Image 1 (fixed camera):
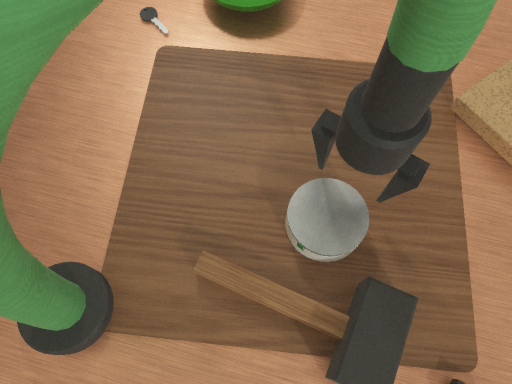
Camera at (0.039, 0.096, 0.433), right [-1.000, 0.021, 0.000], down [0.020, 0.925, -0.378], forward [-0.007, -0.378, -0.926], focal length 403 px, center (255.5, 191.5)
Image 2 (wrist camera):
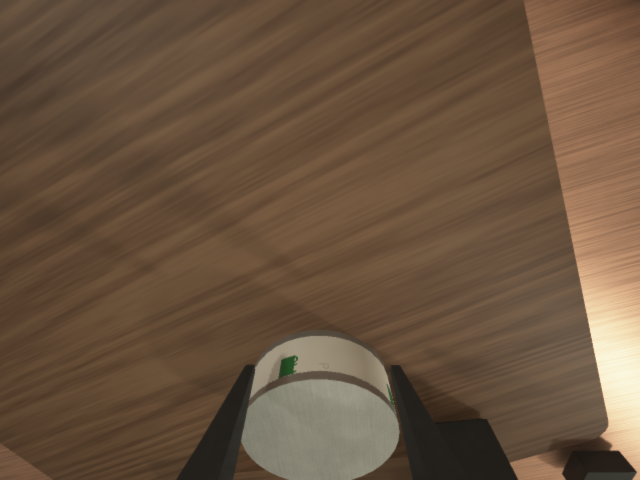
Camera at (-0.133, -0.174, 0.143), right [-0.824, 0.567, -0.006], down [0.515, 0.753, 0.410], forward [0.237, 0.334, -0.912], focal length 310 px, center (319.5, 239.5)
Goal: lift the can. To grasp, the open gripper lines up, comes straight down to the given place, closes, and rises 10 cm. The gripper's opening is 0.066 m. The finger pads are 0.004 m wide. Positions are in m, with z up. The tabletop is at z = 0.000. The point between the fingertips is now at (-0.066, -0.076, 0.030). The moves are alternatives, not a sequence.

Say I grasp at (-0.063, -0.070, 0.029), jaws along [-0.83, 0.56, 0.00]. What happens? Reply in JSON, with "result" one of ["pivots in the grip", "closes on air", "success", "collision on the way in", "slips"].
{"result": "slips"}

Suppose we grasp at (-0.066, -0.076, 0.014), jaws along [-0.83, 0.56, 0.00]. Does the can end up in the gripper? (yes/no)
no

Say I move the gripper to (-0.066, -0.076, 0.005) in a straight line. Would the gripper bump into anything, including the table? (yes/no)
no

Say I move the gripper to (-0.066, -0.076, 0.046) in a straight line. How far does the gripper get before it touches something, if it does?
All the way
